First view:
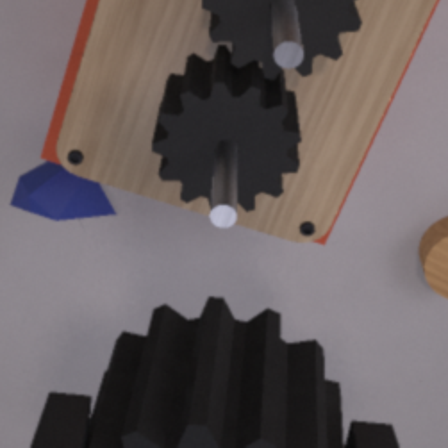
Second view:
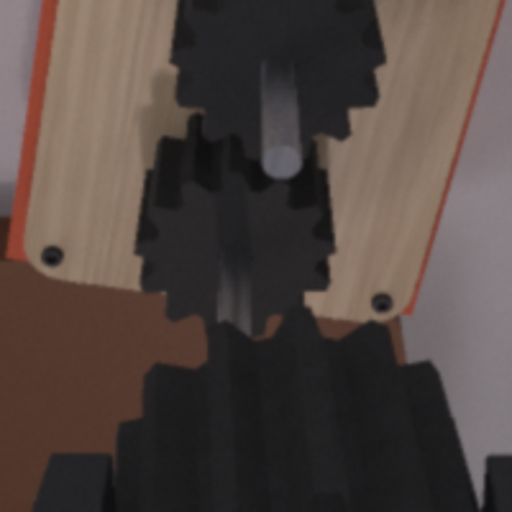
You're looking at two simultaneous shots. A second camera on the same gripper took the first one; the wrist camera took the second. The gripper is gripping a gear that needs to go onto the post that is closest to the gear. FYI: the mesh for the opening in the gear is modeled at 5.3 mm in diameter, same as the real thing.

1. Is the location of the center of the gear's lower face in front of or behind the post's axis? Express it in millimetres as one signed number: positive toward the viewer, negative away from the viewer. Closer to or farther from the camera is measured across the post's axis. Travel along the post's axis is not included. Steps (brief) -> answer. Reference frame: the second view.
The second view: leading end at (286, 443), post at (282, 162)
The first view: leading end at (220, 393), post at (223, 216)
Let g be the gap along the axis, d the offset away from the second view's camera, and s the offset to the right in the second view
s ≈ -0.7 mm
In the second view it looks 26.4 mm out along the axis: 0.56 g + 0.83 d = 26.4
In the first view it looks 23.6 mm out along the axis: 0.57 g - 0.82 d - 0.05 s = 23.6
Solving: g = 44.2 mm, d = 2.0 mm
Answer: -2.0
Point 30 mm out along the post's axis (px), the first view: (218, 331)
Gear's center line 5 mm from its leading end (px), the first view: (217, 423)
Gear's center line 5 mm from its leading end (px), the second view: (291, 486)
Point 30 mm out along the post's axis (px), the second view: (288, 324)
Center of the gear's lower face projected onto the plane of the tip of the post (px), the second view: (277, 175)
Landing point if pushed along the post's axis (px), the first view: (228, 207)
